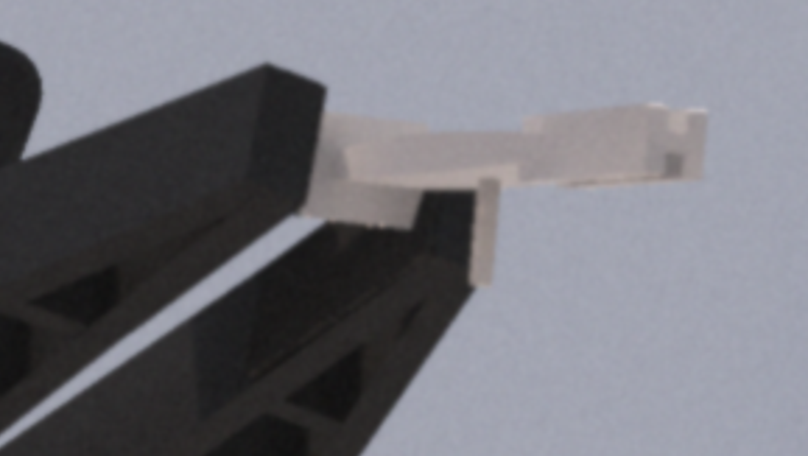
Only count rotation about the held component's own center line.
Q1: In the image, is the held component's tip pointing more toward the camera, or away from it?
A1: Toward
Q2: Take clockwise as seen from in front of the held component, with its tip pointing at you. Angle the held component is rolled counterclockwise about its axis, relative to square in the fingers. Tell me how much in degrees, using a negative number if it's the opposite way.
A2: 14
